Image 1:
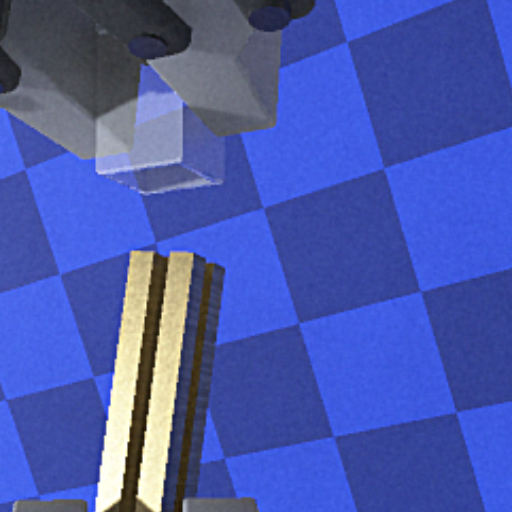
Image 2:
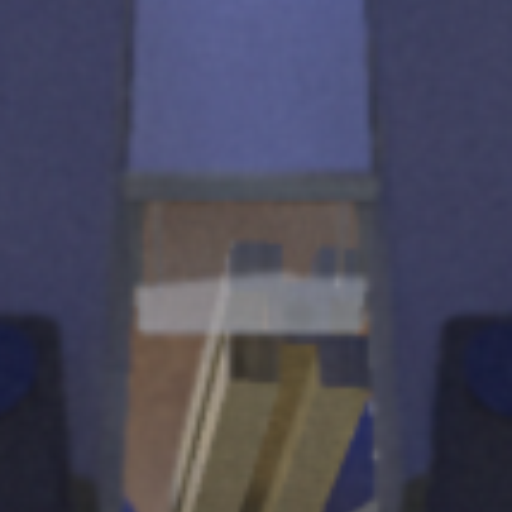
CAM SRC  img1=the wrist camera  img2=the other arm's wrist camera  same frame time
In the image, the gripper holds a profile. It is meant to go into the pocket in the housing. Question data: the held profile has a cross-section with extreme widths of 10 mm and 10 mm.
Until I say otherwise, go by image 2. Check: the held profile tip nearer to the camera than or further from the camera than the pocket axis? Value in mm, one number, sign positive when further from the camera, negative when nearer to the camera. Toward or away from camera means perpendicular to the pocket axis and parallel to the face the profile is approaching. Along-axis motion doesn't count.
-1.1
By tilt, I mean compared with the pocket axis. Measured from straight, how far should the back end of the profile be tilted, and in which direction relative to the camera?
4°, away from the camera
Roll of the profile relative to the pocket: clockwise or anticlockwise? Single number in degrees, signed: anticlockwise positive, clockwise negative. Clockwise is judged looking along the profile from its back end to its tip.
1
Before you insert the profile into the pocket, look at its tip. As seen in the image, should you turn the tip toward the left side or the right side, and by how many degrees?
The left side, 6 degrees
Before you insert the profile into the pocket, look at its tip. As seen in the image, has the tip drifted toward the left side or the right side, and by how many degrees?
The right side, 6 degrees
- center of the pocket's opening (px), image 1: [161, 179]
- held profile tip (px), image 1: [179, 259]
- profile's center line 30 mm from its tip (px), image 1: [151, 470]
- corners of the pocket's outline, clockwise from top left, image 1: [107, 175], [178, 164], [213, 183], [146, 192]
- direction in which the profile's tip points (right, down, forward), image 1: [0.13, -0.99, 0.10]
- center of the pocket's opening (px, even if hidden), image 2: [250, 227]
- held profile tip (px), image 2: [299, 313]
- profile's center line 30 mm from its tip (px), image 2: [250, 467]
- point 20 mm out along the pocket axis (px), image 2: [250, 332]
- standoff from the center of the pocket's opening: 12.5 mm
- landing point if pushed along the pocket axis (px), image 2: [303, 245]
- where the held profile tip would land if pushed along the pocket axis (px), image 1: [178, 174]
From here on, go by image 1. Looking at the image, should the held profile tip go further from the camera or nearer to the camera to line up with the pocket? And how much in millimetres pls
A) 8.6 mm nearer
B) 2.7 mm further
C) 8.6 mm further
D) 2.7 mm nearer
B
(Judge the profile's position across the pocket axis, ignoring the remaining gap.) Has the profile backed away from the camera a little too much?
No
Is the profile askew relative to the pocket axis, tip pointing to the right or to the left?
right
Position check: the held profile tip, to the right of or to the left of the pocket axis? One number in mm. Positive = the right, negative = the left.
2.5
